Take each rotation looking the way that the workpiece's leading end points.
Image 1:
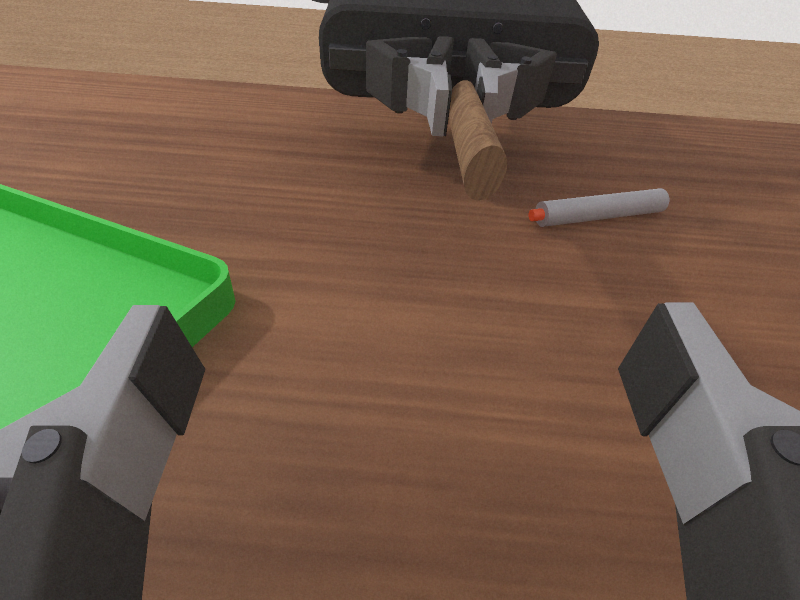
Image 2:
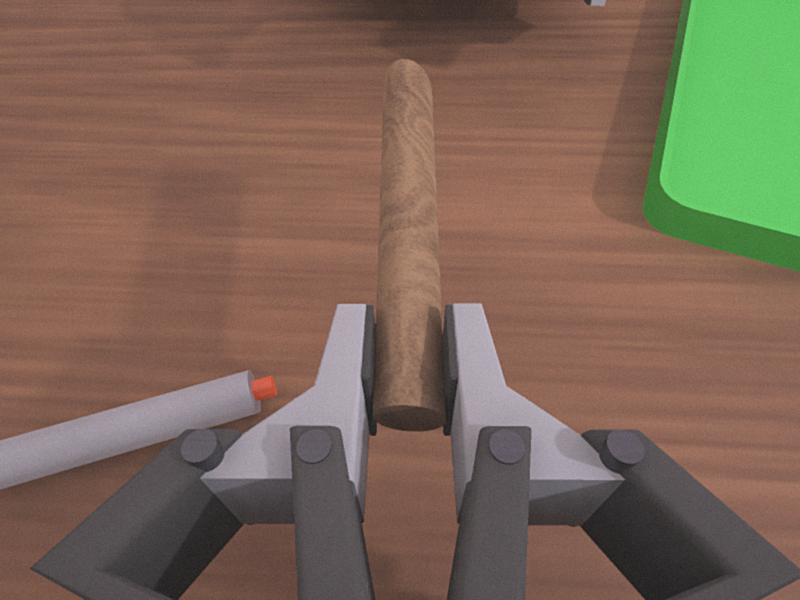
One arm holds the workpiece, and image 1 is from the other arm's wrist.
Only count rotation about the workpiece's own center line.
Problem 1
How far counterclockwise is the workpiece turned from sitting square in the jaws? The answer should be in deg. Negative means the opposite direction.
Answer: 13
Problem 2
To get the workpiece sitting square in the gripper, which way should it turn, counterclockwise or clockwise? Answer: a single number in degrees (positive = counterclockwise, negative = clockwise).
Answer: -13
